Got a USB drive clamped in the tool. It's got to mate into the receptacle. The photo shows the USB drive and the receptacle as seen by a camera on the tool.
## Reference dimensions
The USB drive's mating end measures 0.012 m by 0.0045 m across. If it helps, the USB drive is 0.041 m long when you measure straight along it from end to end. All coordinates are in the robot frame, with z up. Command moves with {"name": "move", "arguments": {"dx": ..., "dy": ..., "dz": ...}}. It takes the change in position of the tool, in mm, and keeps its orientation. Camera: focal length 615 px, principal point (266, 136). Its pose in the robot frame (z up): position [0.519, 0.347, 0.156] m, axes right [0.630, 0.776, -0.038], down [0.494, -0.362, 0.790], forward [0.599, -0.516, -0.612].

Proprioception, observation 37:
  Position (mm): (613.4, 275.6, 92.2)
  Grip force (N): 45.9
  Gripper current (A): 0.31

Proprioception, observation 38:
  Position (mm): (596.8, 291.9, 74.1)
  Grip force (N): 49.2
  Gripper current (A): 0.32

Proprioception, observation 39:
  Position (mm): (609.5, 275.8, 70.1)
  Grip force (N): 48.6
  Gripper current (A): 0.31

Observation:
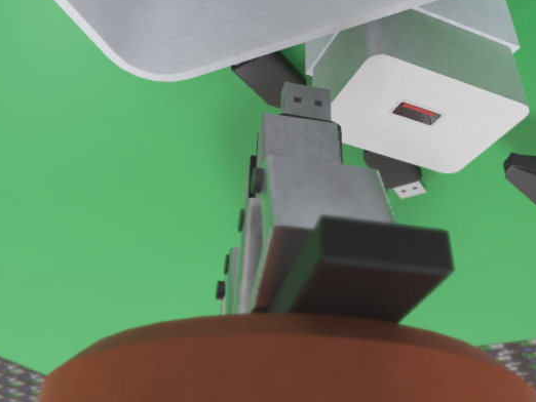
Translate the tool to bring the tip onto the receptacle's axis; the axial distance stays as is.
{"name": "move", "arguments": {"dx": 27.0, "dy": 17.2, "dz": 0.0}}
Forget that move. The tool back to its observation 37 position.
{"name": "move", "arguments": {"dx": 3.9, "dy": -0.2, "dz": 22.1}}
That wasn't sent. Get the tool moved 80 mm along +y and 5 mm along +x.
{"name": "move", "arguments": {"dx": 5.0, "dy": 80.0, "dz": 0.0}}
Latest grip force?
48.6 N
